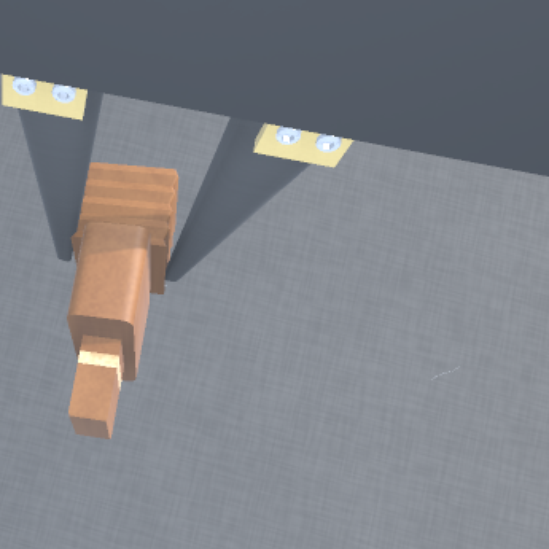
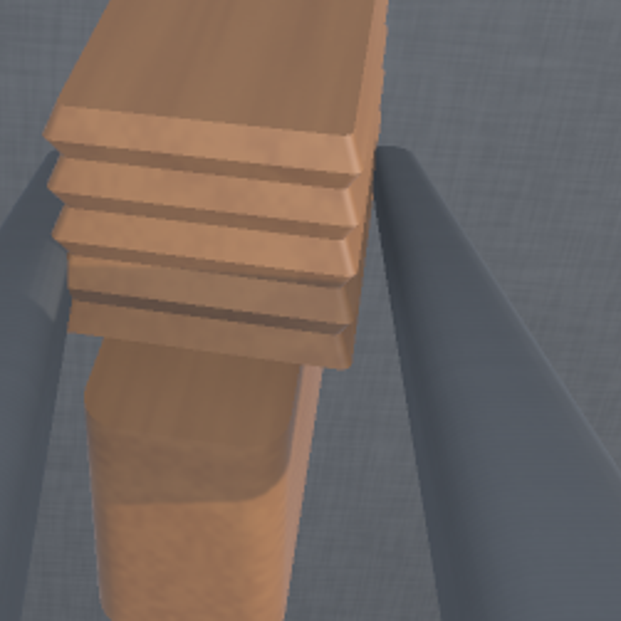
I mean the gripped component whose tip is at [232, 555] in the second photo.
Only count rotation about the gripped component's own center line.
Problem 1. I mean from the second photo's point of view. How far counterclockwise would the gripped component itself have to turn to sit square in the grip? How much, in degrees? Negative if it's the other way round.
10
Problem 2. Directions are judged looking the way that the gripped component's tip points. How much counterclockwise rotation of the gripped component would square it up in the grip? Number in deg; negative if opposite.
10
